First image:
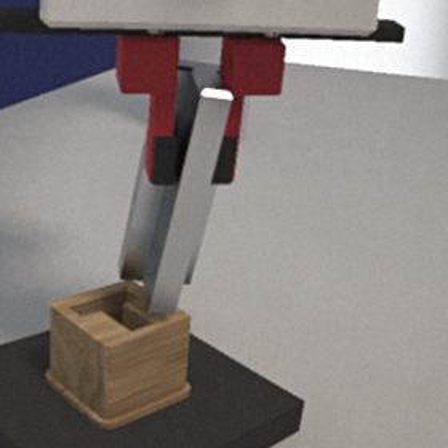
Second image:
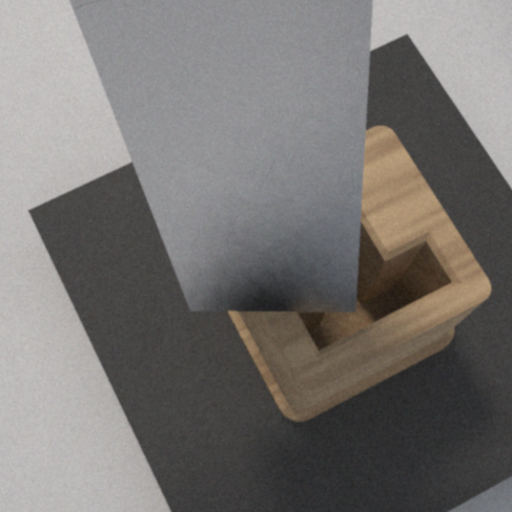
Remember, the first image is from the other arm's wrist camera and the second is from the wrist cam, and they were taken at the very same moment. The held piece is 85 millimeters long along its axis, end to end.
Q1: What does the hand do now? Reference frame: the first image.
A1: Swing the held piece's rear end 9° to the left and 10° further from the camera, pivoting on its leading end. Twist it 30° anticlockwise, as seen from its rear end. Shift the held piece 13 mm to the left and 4 mm nearer to the camera. Then push it straight in.
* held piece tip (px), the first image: [156, 292]
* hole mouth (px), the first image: [119, 310]
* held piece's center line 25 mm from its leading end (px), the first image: [170, 236]
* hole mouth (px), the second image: [348, 249]
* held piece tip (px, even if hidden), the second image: [275, 244]
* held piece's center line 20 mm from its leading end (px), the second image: [266, 173]
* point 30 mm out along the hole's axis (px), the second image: [378, 177]
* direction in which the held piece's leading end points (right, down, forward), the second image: [0.12, 0.45, 0.88]
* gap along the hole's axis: 6 mm
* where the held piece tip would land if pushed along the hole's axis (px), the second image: [274, 256]
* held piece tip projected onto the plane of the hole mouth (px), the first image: [155, 307]
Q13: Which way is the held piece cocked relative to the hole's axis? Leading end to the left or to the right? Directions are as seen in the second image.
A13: right
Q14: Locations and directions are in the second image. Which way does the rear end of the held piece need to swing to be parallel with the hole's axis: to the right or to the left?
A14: right
